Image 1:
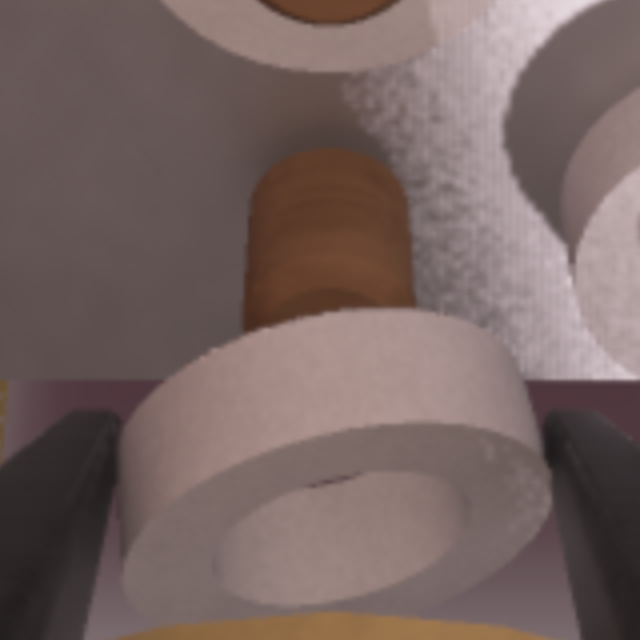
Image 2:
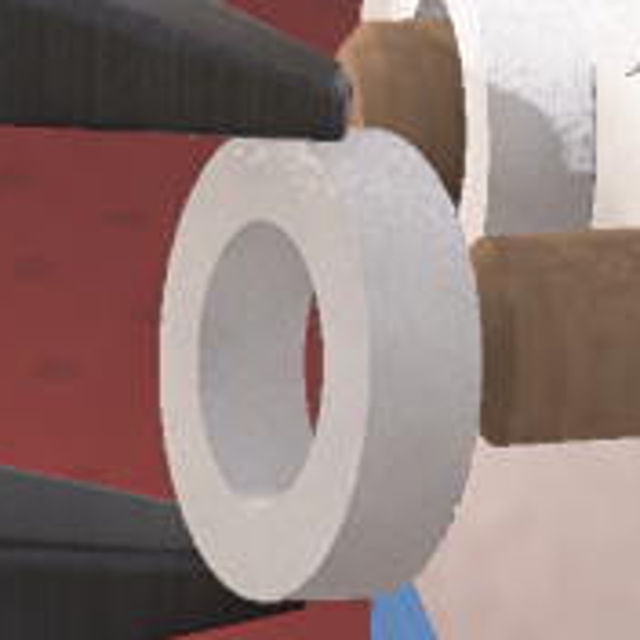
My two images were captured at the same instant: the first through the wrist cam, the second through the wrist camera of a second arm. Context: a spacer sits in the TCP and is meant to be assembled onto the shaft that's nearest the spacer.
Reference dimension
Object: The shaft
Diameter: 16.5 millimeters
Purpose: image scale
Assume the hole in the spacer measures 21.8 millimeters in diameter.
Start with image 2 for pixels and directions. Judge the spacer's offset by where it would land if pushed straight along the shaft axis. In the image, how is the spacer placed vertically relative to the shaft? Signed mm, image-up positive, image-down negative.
-1.1 mm
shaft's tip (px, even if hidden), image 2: (462, 343)
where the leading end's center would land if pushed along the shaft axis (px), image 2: (466, 357)
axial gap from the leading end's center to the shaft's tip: 7.8 mm
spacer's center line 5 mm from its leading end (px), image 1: (333, 485)
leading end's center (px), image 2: (367, 363)
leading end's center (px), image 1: (323, 425)
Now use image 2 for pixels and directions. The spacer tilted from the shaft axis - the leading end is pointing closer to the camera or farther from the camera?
farther
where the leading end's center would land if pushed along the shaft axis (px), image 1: (323, 349)
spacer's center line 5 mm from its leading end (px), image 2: (309, 363)
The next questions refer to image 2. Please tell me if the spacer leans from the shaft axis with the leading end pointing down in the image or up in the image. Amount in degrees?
down, 3 degrees
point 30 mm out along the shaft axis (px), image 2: (81, 366)
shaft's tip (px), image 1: (329, 338)
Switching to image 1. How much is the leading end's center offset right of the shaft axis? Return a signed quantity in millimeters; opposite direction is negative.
-0.5
